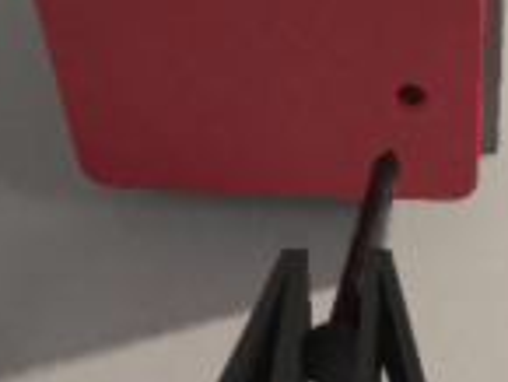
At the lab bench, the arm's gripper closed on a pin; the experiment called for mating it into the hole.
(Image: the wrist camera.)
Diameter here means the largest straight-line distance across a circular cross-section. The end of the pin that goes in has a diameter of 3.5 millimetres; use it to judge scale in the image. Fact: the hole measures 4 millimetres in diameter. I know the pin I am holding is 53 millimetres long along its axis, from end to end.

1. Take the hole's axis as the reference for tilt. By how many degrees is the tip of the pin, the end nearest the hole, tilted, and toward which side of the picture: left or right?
3.2° to the right
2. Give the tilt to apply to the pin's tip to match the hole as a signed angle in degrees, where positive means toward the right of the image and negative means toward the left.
-3.2°
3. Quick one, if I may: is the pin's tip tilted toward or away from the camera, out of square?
Away
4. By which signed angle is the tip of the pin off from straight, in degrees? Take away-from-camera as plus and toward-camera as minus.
+22.8°
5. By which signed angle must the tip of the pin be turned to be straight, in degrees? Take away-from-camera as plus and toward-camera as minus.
-22.8°
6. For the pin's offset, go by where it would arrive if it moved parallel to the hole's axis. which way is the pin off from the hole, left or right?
left
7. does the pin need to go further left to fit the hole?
no
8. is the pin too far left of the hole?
yes
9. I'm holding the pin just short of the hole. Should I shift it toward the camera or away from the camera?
I should shift it away from the camera.
